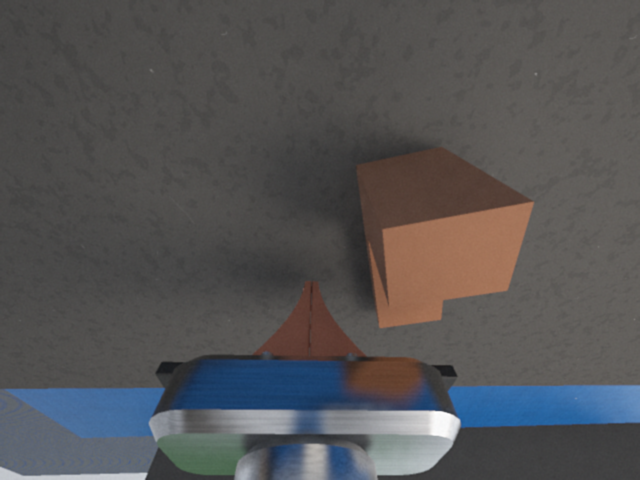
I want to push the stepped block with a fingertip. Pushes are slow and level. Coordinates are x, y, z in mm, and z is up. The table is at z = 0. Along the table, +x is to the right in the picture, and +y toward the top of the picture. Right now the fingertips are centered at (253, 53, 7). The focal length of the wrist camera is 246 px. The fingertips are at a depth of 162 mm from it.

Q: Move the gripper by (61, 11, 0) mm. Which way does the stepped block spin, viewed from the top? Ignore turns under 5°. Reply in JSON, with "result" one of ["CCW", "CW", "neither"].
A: {"result": "CCW"}

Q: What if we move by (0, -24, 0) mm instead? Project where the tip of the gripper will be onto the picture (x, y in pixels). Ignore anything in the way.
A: (312, 307)

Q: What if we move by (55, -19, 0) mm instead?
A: (391, 301)
